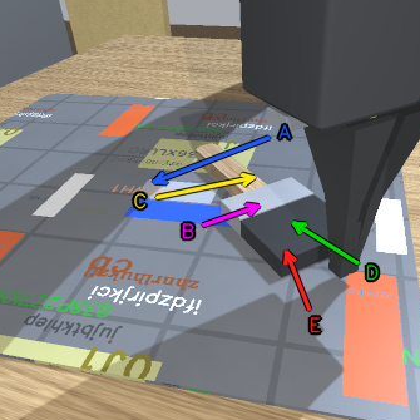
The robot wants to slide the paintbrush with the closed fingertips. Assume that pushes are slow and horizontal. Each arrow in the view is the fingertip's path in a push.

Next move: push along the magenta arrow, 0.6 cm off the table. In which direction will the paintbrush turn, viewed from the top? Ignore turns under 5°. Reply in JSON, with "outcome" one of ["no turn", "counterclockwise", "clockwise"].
{"outcome": "no turn"}
